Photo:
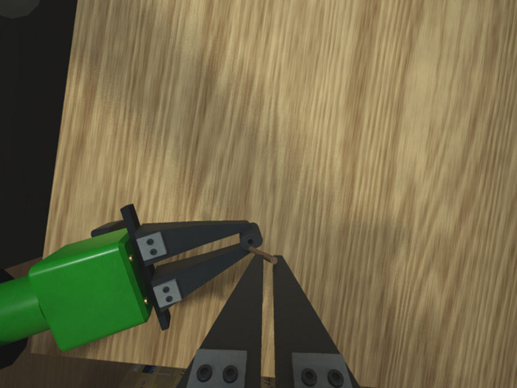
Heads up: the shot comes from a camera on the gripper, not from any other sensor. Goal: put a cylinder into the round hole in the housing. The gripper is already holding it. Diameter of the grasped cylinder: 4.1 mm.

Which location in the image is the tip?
(251, 249)
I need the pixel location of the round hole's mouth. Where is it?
(250, 242)
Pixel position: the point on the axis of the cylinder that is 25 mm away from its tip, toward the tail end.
(258, 253)
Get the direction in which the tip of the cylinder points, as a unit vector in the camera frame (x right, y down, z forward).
[-0.24, 0.11, 0.96]
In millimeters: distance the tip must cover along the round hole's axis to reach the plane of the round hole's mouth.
4.7 mm
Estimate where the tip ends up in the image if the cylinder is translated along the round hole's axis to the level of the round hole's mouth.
(250, 246)
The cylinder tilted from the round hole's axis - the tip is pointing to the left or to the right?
Left
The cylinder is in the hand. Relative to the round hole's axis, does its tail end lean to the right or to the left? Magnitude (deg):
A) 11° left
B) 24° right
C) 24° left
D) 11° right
D
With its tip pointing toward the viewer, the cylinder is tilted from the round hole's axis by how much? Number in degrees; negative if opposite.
-14
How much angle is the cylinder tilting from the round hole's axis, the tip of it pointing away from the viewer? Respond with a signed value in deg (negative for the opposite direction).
14
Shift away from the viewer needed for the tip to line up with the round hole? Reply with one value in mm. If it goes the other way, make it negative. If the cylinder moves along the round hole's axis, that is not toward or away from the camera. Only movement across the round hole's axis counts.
-4.1
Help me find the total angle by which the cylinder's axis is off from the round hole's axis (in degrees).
18
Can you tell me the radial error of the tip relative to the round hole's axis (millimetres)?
4.1
